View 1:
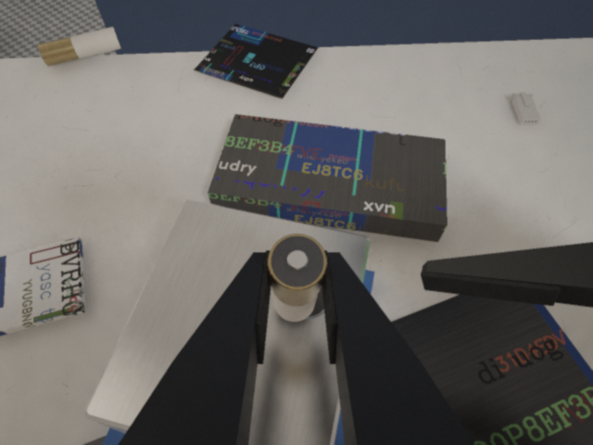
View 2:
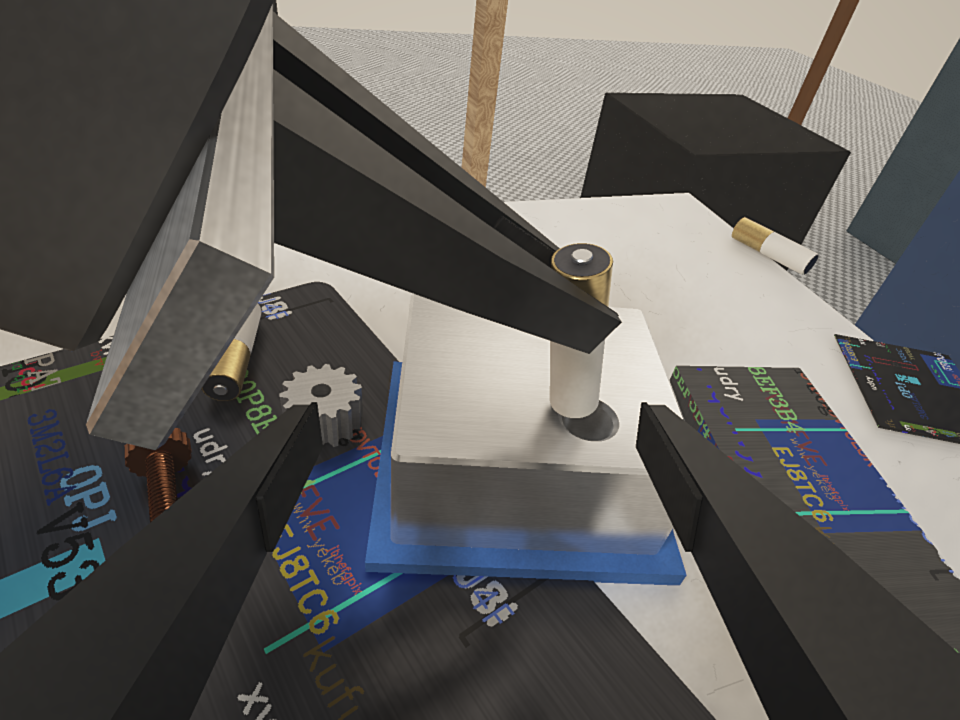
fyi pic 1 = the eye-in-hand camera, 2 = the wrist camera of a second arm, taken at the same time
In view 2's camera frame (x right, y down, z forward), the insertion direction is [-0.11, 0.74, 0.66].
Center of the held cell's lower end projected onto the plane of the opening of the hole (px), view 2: x=571, y=408
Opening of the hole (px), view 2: x=588, y=418
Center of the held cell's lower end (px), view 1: x=294, y=301
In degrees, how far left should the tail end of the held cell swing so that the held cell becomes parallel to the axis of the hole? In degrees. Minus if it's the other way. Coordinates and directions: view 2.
-9
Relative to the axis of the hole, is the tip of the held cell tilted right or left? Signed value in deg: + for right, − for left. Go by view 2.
9
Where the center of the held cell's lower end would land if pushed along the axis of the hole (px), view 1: x=294, y=305
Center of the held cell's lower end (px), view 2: x=574, y=400
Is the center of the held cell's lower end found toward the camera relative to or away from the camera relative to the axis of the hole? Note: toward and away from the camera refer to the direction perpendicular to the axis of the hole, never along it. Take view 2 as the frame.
Away
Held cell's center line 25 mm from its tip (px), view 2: x=577, y=337
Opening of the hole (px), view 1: x=306, y=295
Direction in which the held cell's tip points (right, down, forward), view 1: [-0.02, 0.36, 0.93]
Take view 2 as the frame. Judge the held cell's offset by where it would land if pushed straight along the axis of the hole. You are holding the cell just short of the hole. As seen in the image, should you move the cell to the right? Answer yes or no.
Yes
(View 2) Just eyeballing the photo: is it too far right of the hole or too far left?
It's too far left.
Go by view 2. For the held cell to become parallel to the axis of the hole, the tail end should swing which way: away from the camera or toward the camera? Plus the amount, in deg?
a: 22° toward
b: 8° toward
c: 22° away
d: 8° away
d
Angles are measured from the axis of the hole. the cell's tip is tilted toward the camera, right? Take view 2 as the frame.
no
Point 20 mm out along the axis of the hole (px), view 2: x=605, y=367
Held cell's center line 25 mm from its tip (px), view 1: x=295, y=284
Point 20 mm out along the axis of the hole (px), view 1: x=307, y=270
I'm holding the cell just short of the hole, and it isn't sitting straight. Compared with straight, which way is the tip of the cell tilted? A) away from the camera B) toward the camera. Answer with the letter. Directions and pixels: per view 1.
A
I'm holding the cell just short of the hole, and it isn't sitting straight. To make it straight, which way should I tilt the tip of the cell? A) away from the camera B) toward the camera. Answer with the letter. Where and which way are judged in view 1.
B
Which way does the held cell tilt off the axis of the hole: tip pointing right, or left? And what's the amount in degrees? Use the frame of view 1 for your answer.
1° left
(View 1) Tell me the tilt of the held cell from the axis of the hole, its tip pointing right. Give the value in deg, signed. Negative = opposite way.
-1
